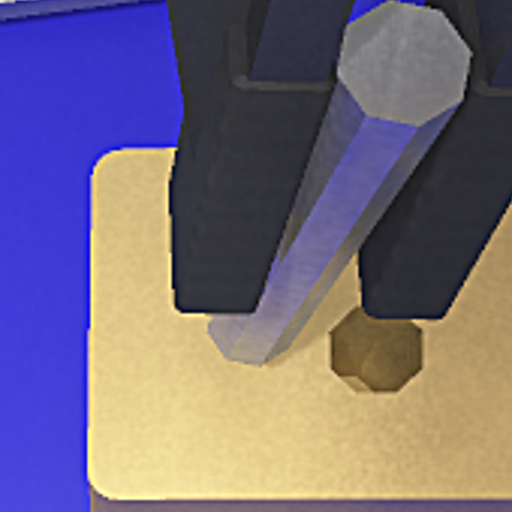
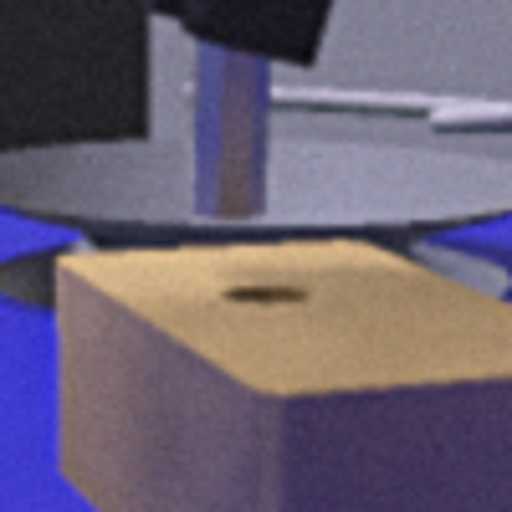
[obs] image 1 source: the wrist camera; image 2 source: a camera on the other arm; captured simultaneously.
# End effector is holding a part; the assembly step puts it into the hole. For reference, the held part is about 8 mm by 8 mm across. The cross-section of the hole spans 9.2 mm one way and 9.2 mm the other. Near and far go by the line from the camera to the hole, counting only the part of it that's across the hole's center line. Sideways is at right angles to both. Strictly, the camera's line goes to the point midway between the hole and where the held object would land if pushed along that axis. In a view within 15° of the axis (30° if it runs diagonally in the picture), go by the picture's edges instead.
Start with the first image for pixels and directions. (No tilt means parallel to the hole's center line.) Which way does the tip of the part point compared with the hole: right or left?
Left
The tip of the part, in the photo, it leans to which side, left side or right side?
left
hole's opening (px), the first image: (376, 349)
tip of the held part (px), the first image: (250, 324)
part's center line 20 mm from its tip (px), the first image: (305, 231)
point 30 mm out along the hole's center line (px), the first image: (453, 209)
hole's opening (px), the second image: (266, 294)
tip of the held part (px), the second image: (226, 210)
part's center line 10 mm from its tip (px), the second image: (230, 121)
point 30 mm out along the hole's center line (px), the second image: (269, 6)
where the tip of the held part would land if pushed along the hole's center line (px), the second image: (226, 272)
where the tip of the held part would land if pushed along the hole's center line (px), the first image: (243, 350)
